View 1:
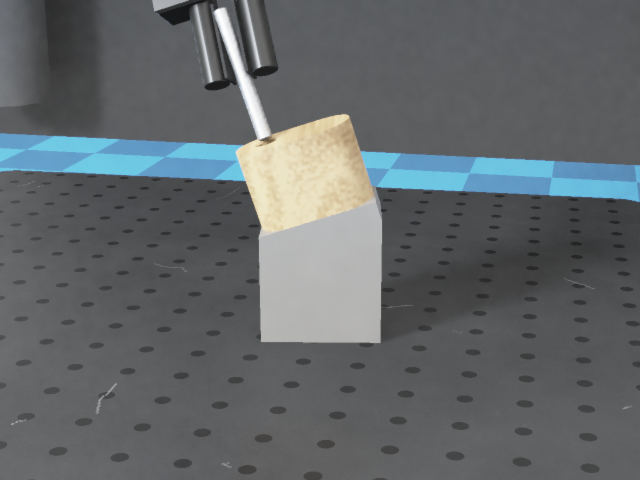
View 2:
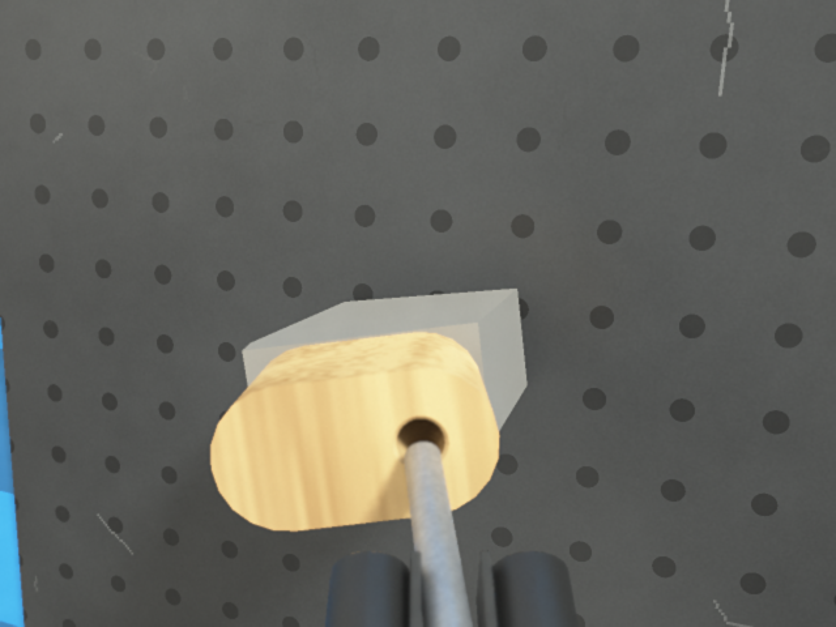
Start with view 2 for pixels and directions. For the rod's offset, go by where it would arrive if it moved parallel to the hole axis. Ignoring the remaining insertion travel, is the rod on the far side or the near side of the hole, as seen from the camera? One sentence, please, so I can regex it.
It is on the far side.
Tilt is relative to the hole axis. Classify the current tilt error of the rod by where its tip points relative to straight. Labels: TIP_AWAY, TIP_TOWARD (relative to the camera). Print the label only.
TIP_TOWARD
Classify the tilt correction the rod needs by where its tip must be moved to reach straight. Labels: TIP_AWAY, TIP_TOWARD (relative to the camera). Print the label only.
TIP_AWAY
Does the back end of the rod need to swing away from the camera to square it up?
No
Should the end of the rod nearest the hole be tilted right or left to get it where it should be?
right
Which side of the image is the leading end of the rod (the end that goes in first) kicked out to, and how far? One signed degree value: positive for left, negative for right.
5°
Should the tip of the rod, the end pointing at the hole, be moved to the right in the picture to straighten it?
Yes
